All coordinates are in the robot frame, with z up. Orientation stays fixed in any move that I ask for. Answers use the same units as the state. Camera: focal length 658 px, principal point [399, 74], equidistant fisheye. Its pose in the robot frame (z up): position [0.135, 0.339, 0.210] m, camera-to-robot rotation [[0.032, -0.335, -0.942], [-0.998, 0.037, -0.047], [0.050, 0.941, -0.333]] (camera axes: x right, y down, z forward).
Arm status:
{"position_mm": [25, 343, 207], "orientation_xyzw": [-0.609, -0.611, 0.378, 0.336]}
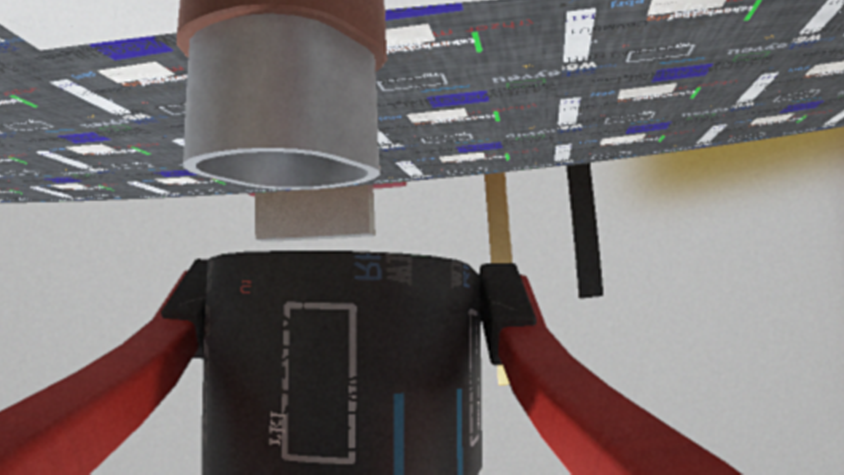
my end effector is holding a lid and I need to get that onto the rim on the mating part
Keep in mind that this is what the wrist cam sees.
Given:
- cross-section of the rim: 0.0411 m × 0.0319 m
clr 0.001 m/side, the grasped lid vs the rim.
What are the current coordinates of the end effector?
[25, 343, 207]

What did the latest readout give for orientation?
[-0.609, -0.611, 0.378, 0.336]
